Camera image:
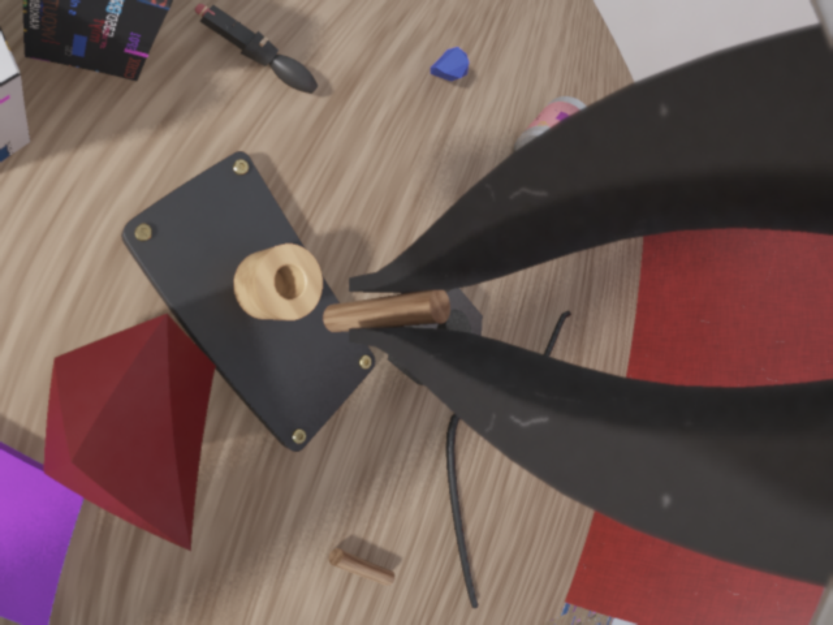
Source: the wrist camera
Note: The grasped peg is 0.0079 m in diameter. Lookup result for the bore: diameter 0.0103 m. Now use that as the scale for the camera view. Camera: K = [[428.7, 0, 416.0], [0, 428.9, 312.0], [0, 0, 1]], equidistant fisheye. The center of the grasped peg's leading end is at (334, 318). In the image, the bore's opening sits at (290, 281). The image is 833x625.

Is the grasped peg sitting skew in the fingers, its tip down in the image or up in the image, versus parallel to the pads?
Down
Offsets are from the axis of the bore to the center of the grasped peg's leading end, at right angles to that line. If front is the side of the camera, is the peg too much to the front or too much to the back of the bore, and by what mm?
Too much to the back, 8 mm.
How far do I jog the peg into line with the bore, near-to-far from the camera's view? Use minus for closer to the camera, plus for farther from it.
-8 mm
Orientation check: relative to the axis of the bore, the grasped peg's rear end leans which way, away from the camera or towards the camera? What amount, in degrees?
Away, 5.5 degrees
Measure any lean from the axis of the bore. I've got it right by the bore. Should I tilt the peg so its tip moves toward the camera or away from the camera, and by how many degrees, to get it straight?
Tip away from the camera, 5.5°
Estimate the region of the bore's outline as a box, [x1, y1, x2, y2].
[275, 264, 305, 299]
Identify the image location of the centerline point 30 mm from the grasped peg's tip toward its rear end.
(415, 308)
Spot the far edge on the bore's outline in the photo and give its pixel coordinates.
(305, 281)
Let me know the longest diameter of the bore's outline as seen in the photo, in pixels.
35 px
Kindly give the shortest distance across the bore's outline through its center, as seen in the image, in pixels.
30 px
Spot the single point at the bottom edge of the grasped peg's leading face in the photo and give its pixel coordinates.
(335, 332)
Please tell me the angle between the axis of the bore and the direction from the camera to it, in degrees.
28.4 degrees
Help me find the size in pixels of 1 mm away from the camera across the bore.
3.0
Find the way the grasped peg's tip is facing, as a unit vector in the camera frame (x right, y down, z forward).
[-0.77, 0.08, 0.64]
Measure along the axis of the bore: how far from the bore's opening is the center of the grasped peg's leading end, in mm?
11 mm
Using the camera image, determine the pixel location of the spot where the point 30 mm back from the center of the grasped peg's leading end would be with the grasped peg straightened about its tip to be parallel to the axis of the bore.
(407, 319)
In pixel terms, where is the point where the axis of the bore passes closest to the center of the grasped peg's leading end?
(308, 279)
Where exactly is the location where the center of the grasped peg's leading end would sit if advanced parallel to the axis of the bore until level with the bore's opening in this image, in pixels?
(315, 317)
